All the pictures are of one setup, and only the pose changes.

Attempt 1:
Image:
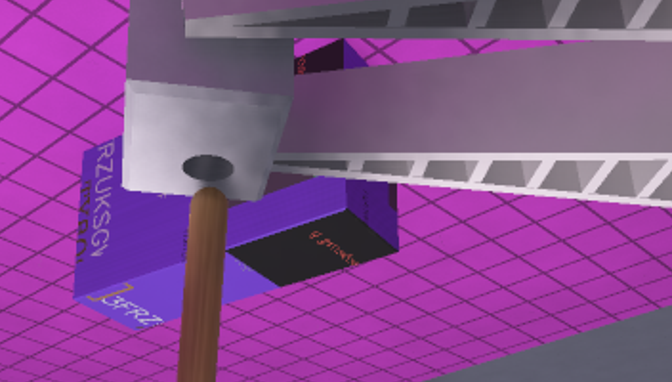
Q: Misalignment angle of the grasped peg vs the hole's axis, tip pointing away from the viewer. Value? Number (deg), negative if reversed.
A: -8
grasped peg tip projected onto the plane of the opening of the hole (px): (211, 179)
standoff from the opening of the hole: 2 mm

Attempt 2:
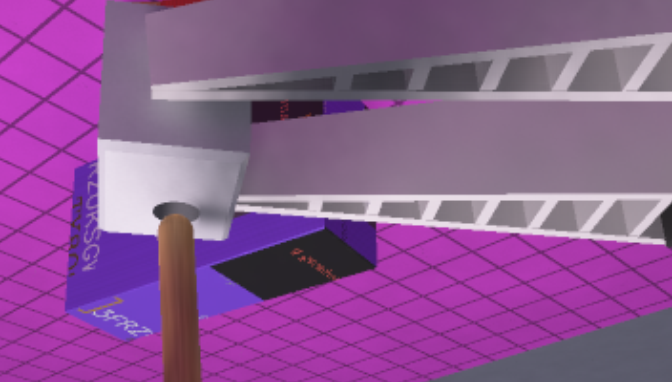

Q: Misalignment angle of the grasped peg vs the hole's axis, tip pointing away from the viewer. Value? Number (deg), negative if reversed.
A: 8
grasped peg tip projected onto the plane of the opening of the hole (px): (175, 209)
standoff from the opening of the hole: 2 mm
